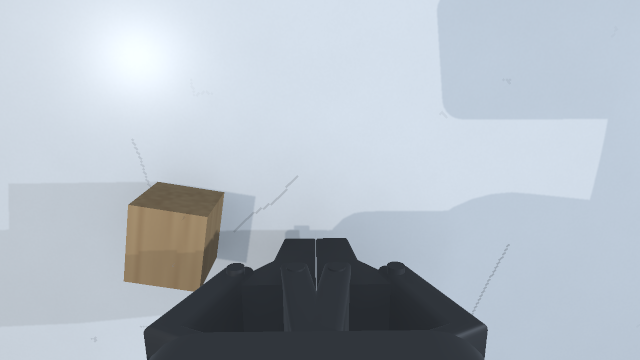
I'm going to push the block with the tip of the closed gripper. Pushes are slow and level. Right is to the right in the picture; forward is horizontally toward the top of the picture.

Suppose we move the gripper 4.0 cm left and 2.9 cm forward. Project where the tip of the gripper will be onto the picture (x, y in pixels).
(181, 185)

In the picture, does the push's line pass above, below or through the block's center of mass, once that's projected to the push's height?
Above it

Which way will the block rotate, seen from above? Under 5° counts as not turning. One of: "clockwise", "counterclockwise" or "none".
counterclockwise
